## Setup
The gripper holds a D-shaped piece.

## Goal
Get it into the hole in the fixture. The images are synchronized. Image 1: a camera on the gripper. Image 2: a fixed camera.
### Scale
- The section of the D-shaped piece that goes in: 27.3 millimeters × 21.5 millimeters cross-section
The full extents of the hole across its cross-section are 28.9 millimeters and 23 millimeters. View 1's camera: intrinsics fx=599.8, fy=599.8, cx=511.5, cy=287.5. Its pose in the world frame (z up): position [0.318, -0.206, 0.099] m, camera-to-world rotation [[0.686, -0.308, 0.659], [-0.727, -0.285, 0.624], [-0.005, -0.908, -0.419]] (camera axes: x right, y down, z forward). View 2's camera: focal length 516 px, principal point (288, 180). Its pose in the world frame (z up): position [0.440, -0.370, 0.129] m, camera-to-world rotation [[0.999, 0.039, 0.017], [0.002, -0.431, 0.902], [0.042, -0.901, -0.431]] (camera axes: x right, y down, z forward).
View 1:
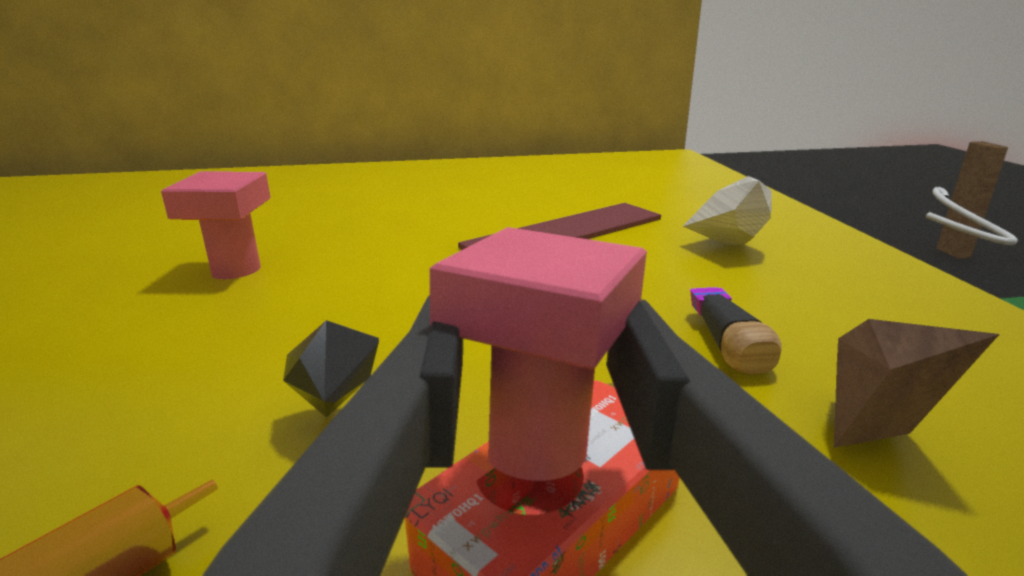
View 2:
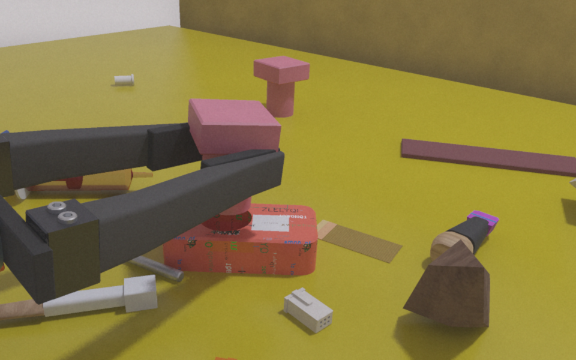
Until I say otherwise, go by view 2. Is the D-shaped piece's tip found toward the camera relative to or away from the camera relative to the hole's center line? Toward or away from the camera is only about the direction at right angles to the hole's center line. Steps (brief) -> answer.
View 2: tip at (225, 202), hole at (225, 217)
View 1: tip at (534, 446), hole at (529, 473)
Let g be the gap along the axis, d the offset away from view 2's camera, and s the offset to the right in view 2
s ≈ -0.1 mm
In view 2 it looks 7.8 mm out along the axis: 0.87 g + 0.5 d = 7.8
In view 1 it looks 1.1 mm across the axis (right is positive): -0.82 d + 0.57 s = 1.1
Solving: g = 9.8 mm, d = -1.4 mm
Answer: Toward
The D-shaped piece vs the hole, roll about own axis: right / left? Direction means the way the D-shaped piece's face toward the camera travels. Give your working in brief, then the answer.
Across its tip, its midline runs from (200, 203) to (249, 201)
Matched to the hole, that would run from (200, 199) to (250, 205)
So it's rolled about 19° right
Answer: Right
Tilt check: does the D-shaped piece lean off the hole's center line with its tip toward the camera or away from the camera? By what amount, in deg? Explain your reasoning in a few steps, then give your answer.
If it were straight, the D-shaped piece would be seen about 62° from end-on
It's seen about 63° from end-on
Its upper end leans 63 - 62 = 1° away from the camera, so its tip points toward the camera
Answer: Toward, 1°
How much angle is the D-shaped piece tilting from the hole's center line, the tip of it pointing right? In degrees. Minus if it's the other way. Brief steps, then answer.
Tip at (225, 202)
50 mm back along its center line: (233, 113)
If it were straight, that would be at (224, 113)
The difference has a component of 8.9 px right
At about 2.03 px/mm, that's 8.9 / 2.03 = 4.4 mm
Its upper end leans asin(4.4 / 50) = 5° that way, so its tip points left
Answer: -5
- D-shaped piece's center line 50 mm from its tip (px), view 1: (545, 262)
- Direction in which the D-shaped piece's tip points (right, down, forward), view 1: [-0.04, 0.94, 0.35]
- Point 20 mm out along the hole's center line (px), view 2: (225, 184)
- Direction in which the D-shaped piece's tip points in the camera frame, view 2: [-0.13, 0.90, 0.41]
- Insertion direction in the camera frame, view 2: [-0.04, 0.90, 0.43]
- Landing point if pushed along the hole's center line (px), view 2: (225, 218)
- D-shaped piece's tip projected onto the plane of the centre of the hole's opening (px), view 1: (533, 475)
